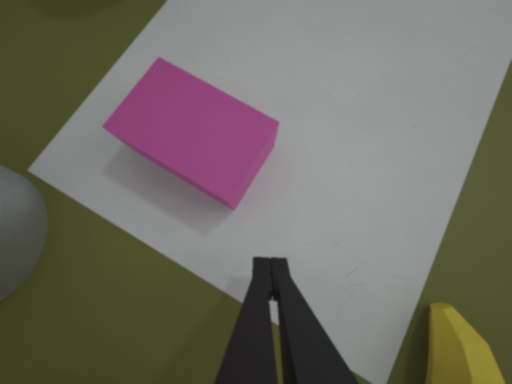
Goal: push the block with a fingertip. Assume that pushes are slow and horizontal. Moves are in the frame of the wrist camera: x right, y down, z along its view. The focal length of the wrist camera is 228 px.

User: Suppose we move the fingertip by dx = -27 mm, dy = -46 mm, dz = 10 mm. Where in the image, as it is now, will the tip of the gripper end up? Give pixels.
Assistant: [225, 183]

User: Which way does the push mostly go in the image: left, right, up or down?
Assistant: up

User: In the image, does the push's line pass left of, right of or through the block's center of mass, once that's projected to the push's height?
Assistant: Through it

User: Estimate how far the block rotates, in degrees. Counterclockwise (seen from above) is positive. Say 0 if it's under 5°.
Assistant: 0

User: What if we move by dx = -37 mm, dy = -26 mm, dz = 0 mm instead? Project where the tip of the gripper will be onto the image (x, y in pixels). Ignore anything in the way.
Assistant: [206, 217]
